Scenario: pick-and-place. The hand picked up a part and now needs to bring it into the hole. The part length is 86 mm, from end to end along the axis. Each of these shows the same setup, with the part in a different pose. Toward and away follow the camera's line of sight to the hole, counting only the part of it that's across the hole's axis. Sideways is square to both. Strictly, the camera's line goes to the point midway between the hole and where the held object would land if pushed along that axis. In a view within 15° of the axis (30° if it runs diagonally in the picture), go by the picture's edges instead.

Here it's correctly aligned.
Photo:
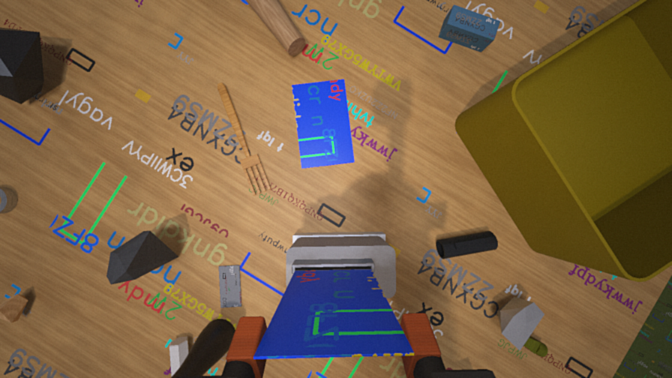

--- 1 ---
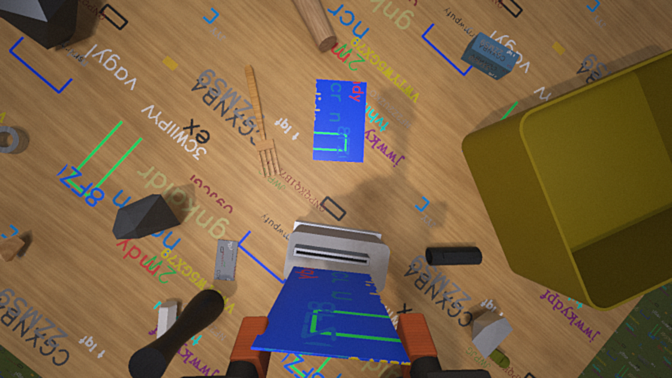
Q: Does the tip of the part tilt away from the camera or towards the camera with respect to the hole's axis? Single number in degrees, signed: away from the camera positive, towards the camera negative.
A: +1
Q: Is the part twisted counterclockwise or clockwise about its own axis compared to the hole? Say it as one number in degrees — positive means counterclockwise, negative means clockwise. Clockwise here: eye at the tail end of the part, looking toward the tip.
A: +2
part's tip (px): (331, 270)

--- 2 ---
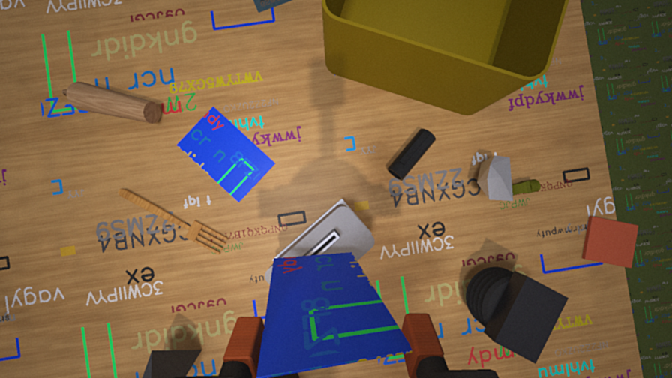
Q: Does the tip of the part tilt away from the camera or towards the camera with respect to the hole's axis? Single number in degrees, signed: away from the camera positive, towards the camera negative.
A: -6
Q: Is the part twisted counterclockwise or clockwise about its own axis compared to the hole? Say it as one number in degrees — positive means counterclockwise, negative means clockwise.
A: -40
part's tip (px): (313, 255)

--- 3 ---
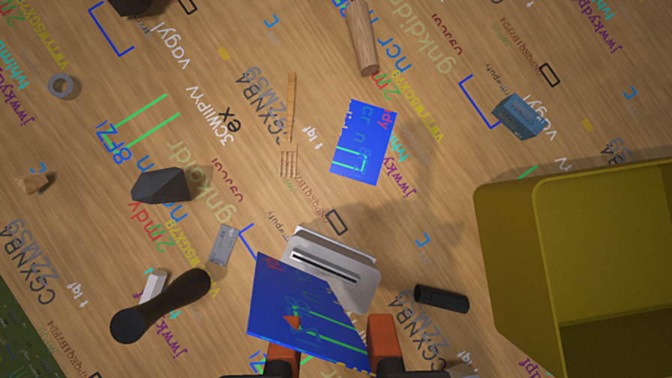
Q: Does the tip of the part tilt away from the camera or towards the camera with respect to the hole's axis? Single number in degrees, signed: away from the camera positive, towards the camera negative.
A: 0
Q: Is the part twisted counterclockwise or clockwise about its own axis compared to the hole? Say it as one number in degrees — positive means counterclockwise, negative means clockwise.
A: -5
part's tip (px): (293, 267)

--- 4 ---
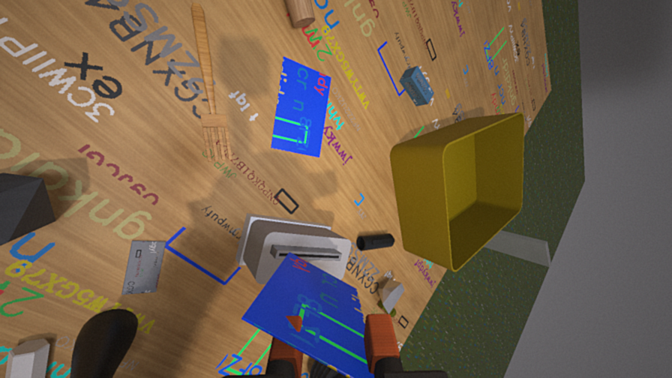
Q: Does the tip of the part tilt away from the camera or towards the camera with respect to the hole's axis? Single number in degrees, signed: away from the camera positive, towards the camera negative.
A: +31
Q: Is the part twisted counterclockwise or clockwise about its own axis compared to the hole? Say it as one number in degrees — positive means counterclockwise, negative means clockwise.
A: -15
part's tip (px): (322, 270)

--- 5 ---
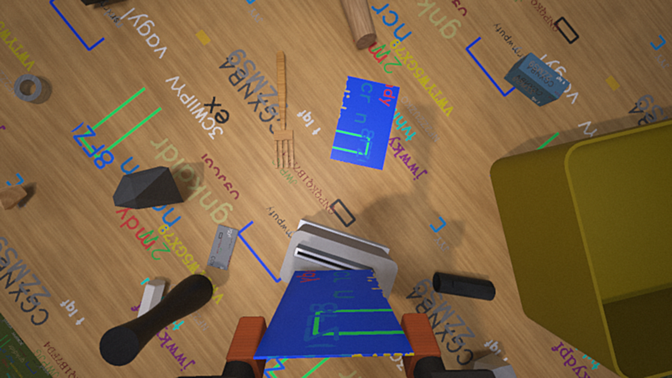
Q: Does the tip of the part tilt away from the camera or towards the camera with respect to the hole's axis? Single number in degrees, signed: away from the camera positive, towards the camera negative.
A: 0
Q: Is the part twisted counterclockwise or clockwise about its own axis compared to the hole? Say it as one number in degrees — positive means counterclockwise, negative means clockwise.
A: +19
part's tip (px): (333, 270)

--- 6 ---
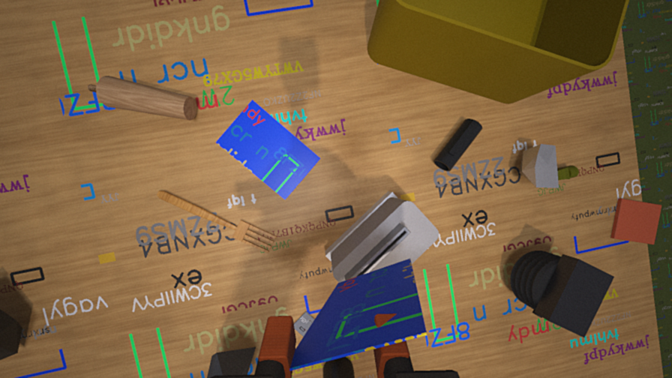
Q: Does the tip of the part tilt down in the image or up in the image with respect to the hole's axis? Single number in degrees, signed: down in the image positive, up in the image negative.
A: +3
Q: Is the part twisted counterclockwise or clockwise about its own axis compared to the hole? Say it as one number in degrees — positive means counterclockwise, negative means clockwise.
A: -20
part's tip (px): (373, 271)

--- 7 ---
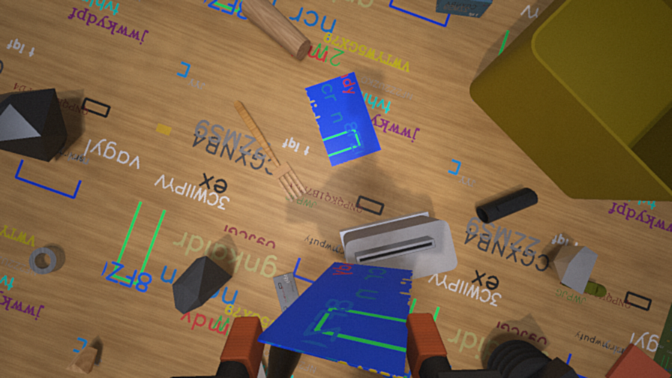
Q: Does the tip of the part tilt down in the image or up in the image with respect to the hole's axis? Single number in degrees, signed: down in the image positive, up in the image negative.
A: -4
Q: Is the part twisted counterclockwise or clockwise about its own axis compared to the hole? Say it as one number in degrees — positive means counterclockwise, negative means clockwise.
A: -12
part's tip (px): (371, 266)
